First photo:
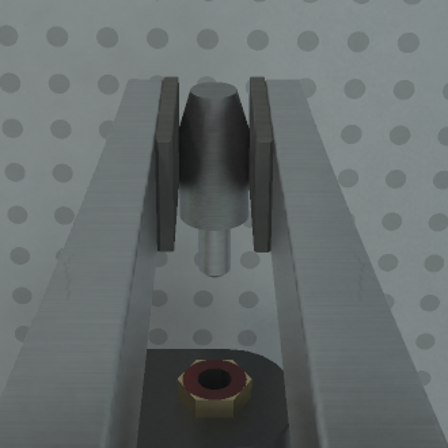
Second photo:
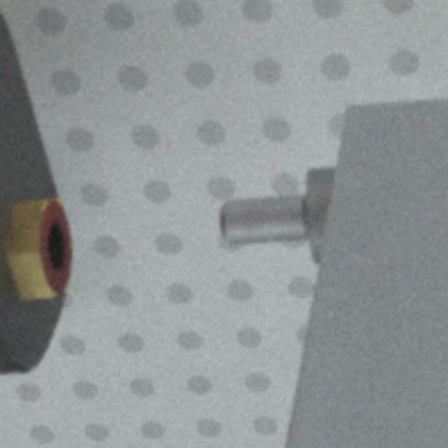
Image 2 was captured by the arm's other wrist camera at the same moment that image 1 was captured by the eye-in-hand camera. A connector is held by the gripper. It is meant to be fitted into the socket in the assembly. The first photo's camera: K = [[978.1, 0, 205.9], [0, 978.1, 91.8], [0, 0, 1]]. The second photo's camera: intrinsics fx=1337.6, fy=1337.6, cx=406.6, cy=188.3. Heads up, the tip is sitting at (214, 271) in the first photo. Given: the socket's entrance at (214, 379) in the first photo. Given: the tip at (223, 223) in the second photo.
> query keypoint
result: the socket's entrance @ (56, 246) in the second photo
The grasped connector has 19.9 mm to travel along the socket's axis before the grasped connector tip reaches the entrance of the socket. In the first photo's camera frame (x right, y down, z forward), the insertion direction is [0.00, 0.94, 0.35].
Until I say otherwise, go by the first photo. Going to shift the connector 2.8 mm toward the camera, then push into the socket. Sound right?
Yes. It's already straight, so go ahead.
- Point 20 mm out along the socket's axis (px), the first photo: (214, 279)
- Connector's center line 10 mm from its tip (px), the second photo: (305, 217)
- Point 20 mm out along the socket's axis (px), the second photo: (220, 236)
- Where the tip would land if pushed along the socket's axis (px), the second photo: (62, 233)
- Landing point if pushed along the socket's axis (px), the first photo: (214, 369)
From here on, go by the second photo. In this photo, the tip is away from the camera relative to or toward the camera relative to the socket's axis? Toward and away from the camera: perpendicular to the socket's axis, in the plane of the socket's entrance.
Away
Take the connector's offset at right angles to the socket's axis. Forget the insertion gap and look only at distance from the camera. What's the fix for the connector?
Move it toward the camera.
